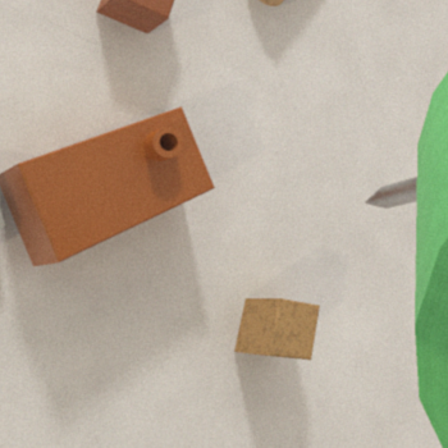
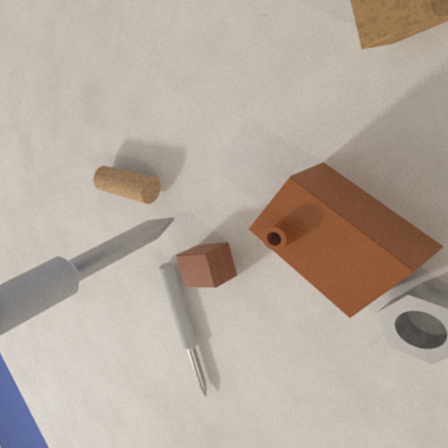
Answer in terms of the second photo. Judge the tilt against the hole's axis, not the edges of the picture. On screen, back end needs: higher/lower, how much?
Higher, 4°
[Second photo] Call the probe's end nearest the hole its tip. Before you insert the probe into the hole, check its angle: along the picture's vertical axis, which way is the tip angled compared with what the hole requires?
Up
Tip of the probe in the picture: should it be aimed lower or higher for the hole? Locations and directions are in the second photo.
lower
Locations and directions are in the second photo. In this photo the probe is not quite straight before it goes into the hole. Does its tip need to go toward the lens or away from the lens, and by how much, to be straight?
Away from the lens, 2°
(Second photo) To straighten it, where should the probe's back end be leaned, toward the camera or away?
It should be leaned toward the camera.
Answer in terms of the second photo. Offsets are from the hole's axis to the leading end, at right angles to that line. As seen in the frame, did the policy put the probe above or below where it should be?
Above
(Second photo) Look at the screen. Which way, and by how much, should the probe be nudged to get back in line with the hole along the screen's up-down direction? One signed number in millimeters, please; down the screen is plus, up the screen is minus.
+21.0 mm
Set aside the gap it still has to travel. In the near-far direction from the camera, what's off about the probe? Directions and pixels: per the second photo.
It's too near the camera.
